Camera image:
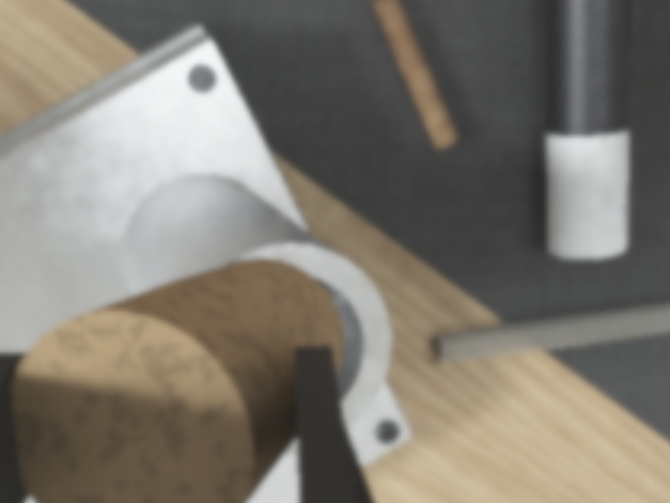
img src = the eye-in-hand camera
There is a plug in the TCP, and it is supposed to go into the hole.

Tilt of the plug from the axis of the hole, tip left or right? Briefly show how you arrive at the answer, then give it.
Tip at [266, 337]
30 mm back along its center line: [180, 402]
If it were straight, that would be at [334, 419]
The difference has a component of 144.7 px left
At about 9.35 px/mm, that's 144.7 / 9.35 = 15.5 mm
Its rear end leans asin(15.5 / 30) = 31° that way, so its tip points right
Answer: Right

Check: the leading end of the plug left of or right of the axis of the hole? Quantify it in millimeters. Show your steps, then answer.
Tip at [266, 337], hole at [286, 354]
Gap along the axis ≈ 16.5 mm
Pushed straight in, it lands at [239, 304]
Its miss has a component of 45.4 px left
Scale that way ≈ 6.7 px/mm
Offset = 45.4 / 6.7 = 6.8 mm
Answer: 6.8 mm left

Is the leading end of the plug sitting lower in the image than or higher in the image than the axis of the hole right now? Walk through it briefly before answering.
Tip at [266, 337], hole at [286, 354]
Gap along the axis ≈ 16.5 mm
Pushed straight in, it lands at [239, 304]
Its miss has a component of 53.4 px up in the image
Scale that way ≈ 6.58 px/mm
Offset = 53.4 / 6.58 = 8.1 mm
Answer: Higher

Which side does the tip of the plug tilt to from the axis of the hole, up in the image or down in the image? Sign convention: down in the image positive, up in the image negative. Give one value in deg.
+4

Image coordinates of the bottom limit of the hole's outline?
[287, 430]

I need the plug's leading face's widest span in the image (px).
160

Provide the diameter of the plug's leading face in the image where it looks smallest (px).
146

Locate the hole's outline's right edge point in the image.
[364, 347]

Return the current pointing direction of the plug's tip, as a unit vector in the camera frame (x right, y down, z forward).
[0.26, -0.30, 0.92]

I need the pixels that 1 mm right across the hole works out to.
6.6
